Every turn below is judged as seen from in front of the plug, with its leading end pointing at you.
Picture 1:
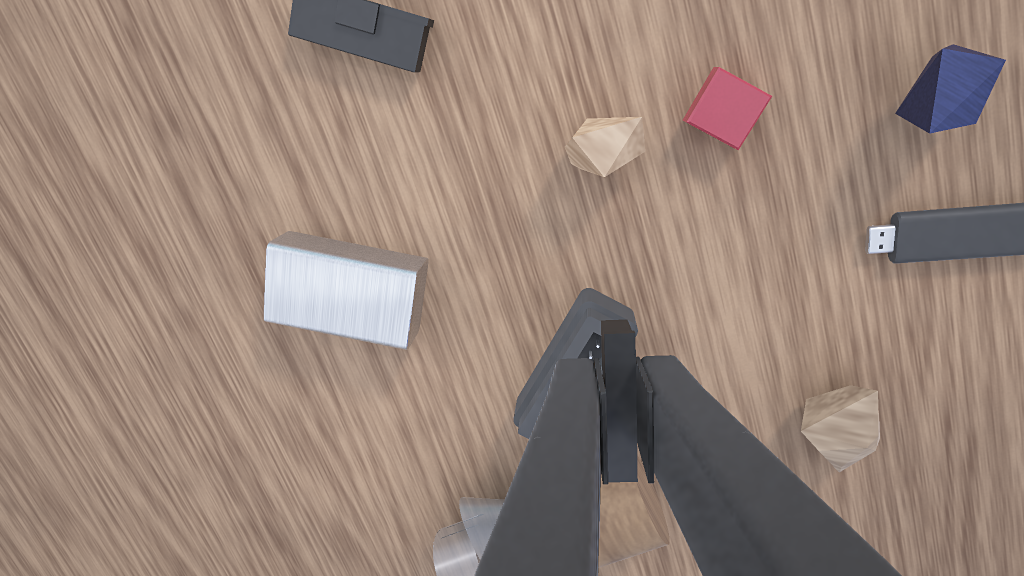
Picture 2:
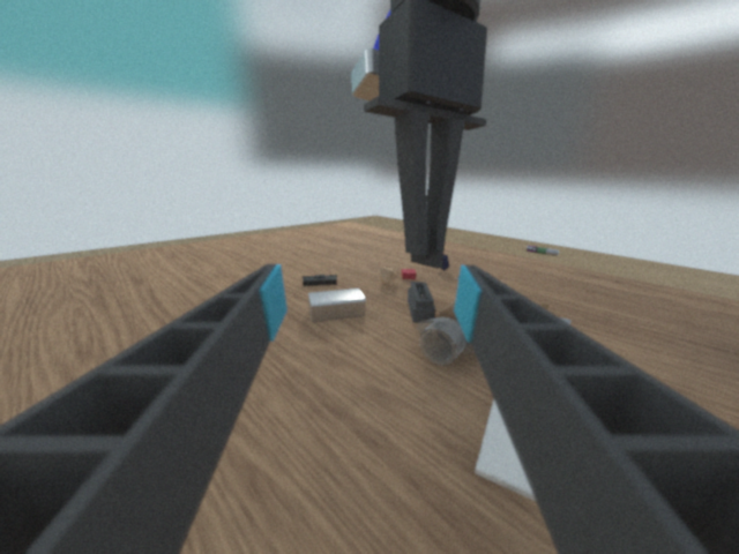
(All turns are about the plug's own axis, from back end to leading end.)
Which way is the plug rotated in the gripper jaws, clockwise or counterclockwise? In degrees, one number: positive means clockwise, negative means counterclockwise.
0
